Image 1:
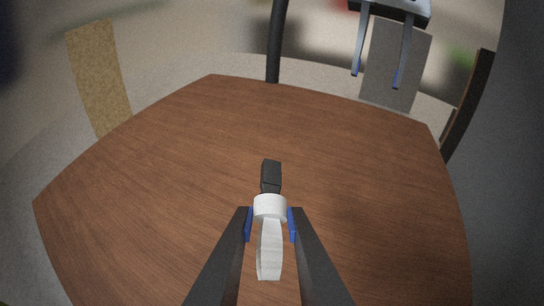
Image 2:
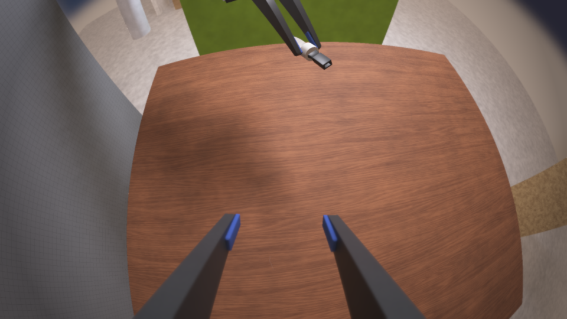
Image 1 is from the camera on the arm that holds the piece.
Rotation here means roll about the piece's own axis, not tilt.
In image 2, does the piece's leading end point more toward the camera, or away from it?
Toward
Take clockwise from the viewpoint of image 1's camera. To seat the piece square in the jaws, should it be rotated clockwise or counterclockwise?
Counterclockwise
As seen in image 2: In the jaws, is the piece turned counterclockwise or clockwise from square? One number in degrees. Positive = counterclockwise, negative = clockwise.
+19
